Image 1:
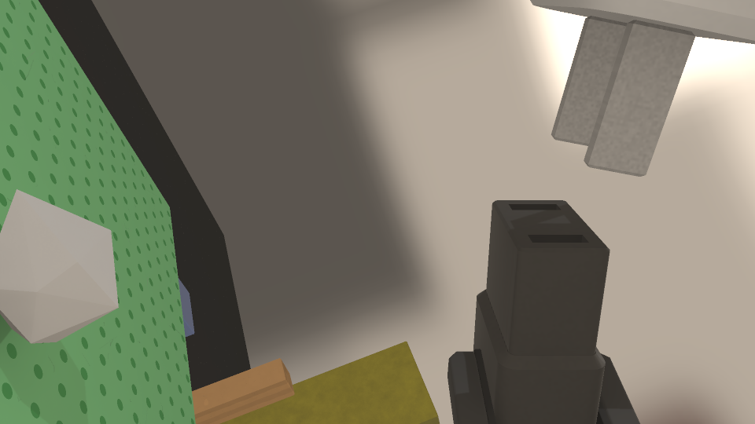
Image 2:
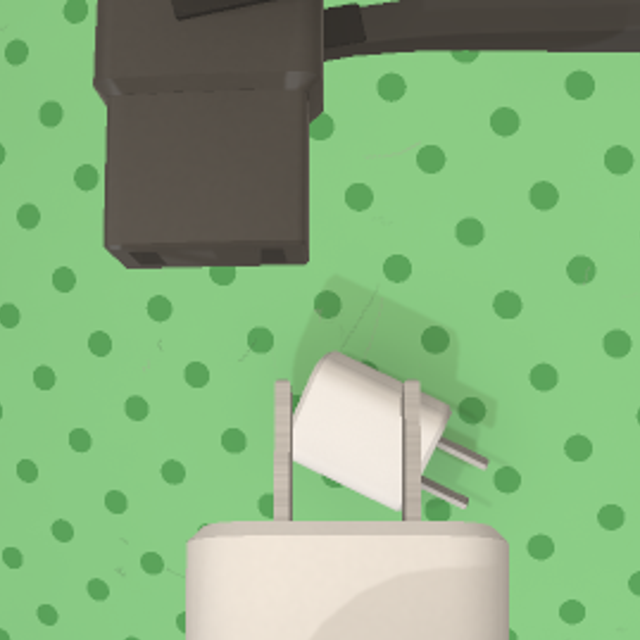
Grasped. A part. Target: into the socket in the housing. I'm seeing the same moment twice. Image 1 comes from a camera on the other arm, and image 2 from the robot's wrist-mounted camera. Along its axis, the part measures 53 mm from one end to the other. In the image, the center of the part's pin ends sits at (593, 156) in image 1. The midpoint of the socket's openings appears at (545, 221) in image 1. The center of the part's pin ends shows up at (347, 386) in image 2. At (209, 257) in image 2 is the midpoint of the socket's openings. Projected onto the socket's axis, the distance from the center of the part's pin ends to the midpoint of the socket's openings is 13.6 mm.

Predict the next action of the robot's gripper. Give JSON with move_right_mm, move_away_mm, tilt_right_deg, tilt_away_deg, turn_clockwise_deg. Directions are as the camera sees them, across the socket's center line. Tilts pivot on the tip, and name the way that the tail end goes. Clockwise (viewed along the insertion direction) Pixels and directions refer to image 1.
{"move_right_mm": -4.9, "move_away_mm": 13.1, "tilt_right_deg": -10, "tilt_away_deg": -4, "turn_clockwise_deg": 0}
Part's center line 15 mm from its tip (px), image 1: (636, 23)
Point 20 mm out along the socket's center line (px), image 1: (559, 82)
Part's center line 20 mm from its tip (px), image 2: (347, 584)
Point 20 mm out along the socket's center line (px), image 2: (209, 450)
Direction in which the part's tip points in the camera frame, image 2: [0.00, -1.00, 0.08]
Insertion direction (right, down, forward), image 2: [0.00, -0.99, -0.10]
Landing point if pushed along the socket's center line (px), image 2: (346, 254)
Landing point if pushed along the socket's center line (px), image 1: (579, 262)
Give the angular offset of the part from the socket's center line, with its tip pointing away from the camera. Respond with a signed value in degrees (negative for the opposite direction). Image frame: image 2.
+10.8
